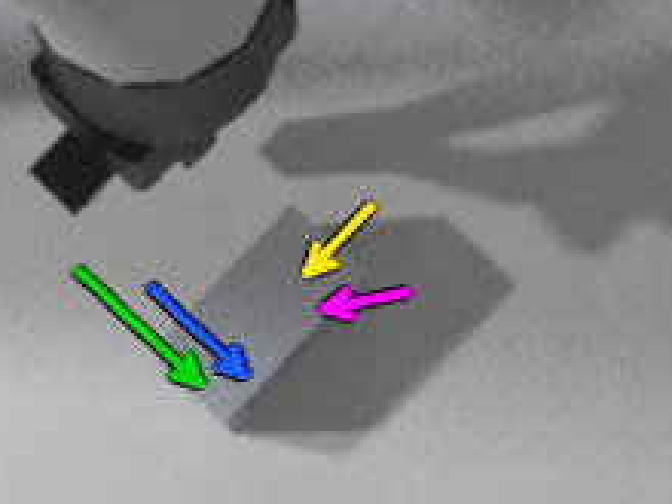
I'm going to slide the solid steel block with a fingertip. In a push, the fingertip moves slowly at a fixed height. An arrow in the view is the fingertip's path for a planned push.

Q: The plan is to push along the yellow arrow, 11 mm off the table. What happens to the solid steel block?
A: It slides along with almost no turn.
